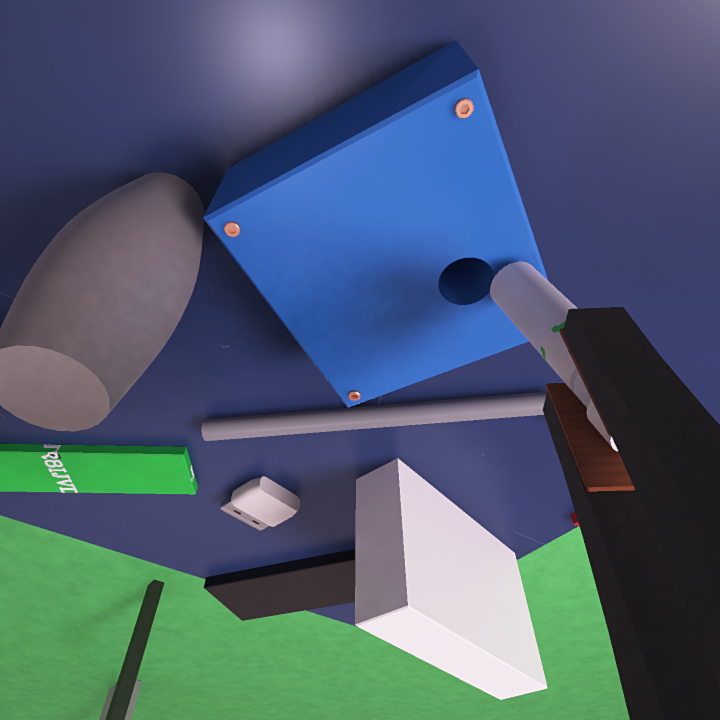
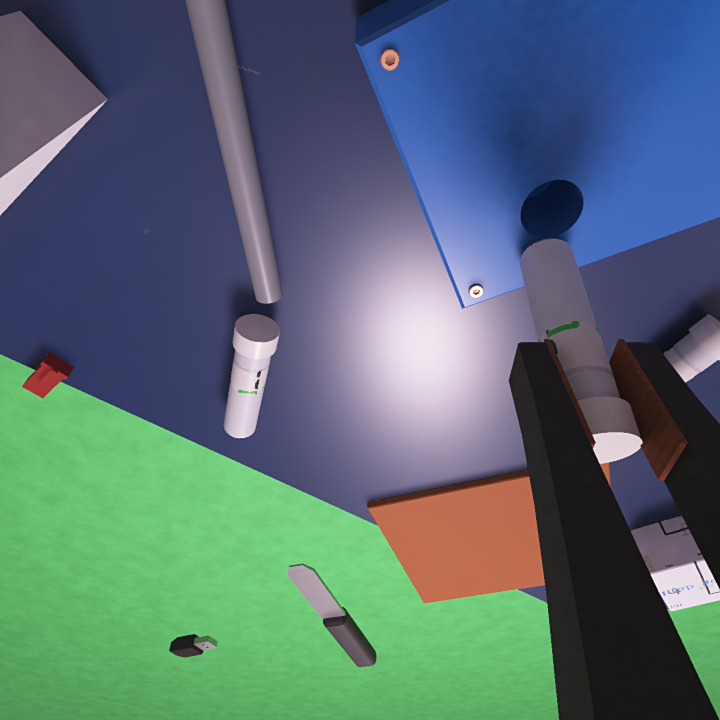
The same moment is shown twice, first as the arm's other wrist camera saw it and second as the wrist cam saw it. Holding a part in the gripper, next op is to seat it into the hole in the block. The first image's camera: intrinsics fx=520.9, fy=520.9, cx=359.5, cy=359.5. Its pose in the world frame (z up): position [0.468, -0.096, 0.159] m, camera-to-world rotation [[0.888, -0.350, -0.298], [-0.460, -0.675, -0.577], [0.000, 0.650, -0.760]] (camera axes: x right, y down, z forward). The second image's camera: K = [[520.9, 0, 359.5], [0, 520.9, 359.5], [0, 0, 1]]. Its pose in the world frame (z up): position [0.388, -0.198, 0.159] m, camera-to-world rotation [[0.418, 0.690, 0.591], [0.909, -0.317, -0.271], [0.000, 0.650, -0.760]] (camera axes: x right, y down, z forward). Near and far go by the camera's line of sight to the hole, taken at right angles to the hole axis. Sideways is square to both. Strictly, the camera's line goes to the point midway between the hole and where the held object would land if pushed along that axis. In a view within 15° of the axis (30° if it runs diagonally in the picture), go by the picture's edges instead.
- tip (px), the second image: x=545, y=255
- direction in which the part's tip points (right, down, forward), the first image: [-0.27, -0.61, 0.74]
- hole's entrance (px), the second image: x=551, y=209
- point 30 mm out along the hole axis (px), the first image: x=486, y=351
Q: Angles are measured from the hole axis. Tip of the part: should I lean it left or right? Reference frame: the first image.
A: Right.
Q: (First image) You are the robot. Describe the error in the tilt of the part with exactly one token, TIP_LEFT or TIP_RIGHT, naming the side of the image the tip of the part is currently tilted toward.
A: TIP_LEFT
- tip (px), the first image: x=511, y=281
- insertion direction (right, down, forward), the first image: [0.00, -0.65, 0.76]
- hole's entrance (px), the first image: x=466, y=282
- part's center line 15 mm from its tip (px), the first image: x=540, y=311
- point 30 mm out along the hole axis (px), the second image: x=592, y=272
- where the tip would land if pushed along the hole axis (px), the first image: x=509, y=278
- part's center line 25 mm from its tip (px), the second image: x=566, y=331
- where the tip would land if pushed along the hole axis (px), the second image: x=543, y=252
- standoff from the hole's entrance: 1.8 mm
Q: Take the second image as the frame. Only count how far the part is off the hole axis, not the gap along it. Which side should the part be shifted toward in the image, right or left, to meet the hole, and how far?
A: Right, 6.8 mm
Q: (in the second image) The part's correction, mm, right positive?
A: 6.8 mm
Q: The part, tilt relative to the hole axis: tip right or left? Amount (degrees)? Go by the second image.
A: 9 degrees right
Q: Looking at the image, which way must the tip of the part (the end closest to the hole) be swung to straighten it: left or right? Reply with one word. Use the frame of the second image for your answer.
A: left
